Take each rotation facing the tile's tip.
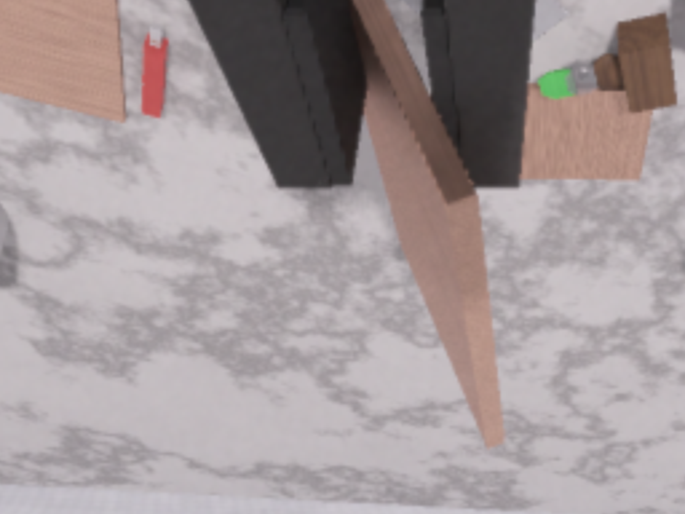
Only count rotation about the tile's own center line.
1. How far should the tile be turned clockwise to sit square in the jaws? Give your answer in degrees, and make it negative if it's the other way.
-23

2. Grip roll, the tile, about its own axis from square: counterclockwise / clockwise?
Clockwise
